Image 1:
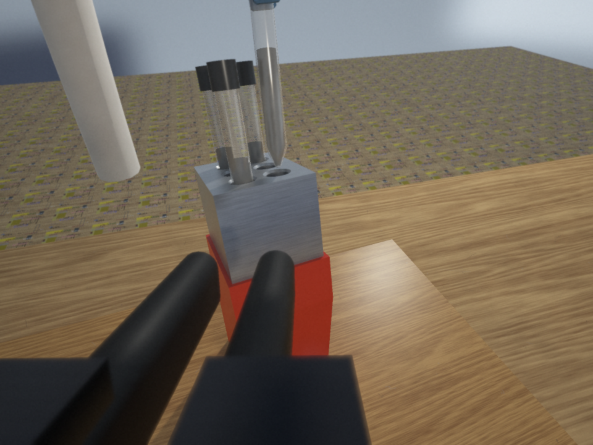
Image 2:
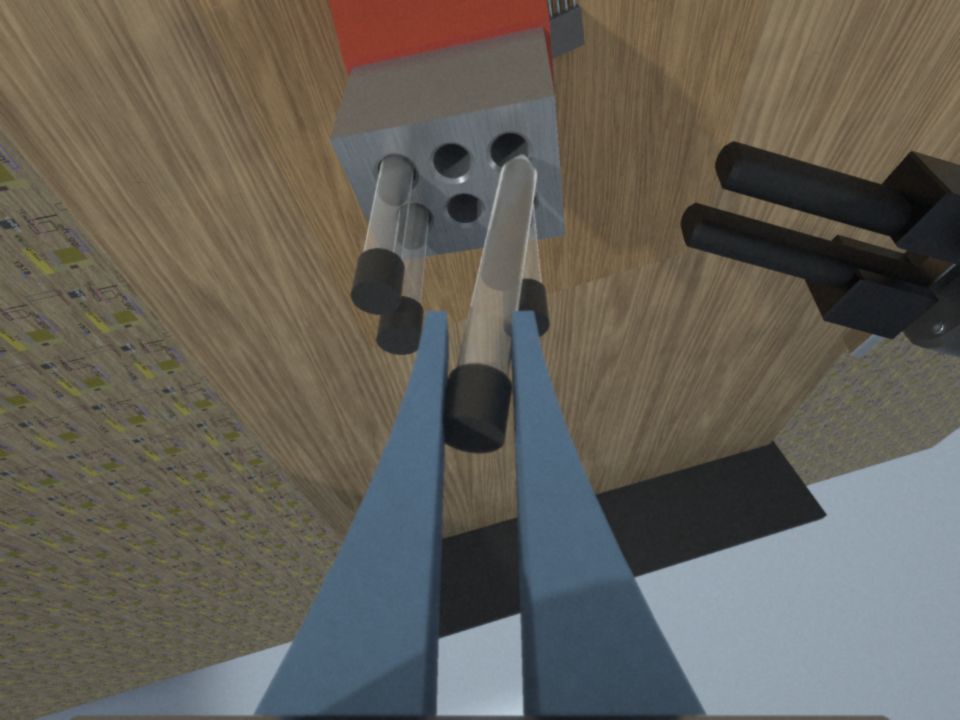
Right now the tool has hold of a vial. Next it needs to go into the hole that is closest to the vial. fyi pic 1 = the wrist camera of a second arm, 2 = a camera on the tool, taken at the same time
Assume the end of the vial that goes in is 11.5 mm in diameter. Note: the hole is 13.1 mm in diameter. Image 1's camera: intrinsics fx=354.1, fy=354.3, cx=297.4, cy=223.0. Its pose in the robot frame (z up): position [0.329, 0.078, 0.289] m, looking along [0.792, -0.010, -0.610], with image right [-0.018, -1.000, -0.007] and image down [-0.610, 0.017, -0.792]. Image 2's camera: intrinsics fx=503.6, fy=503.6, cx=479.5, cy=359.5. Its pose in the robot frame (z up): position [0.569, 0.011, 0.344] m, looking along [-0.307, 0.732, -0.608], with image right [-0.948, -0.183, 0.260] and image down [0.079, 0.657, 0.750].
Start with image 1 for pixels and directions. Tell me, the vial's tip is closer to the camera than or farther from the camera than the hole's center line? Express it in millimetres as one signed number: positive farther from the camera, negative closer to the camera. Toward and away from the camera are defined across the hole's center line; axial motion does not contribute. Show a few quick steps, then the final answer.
Image 1: tip at (278, 167), hole at (277, 172)
Image 2: tip at (521, 158), hole at (509, 153)
Let g be the gap along the axis, d the offset away from image 1's camera, and s the offset to the right in image 1
s ≈ 1.1 mm
In image 1 it looks 2.9 mm out along the axis: 0.97 g + 0.25 d = 2.9
In image 2 it looks 3.9 mm across the axis (right is positive): -0.98 d + 0.21 s = 3.9
Solving: g = 4.0 mm, d = -3.7 mm
Answer: -3.7
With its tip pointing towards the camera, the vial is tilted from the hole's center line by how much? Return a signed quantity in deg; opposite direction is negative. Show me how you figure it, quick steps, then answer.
If it were straight, the vial would be seen about 76° from end-on
It's seen about 85° from end-on
Its tail end leans 85 - 76 = 9° farther from the camera, so its tip points closer to the camera
Answer: 9
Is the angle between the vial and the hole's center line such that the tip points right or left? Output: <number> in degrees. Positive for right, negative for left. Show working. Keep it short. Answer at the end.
Tip at (278, 167)
50 mm back along its center line: (268, 67)
If it were straight, that would be at (264, 66)
The difference has a component of 3.5 px right
At about 2.02 px/mm, that's 3.5 / 2.02 = 1.7 mm
Its tail end leans asin(1.7 / 50) = 2° that way, so its tip points left
Answer: -2
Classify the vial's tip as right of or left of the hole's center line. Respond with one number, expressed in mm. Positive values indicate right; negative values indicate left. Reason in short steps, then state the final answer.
Tip at (278, 167), hole at (277, 172)
Gap along the axis ≈ 3.9 mm
Pushed straight in, it lands at (279, 174)
Its miss has a component of 2.0 px right
Scale that way ≈ 1.82 px/mm
Offset = 2.0 / 1.82 = 1.1 mm
Answer: 1.1
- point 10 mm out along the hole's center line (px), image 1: (274, 154)
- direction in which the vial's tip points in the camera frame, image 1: [0.09, 0.96, 0.25]
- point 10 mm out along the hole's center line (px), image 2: (510, 171)
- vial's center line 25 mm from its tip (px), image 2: (513, 202)
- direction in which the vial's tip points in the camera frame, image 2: [0.15, -0.77, 0.62]
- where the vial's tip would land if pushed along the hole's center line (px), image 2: (521, 151)
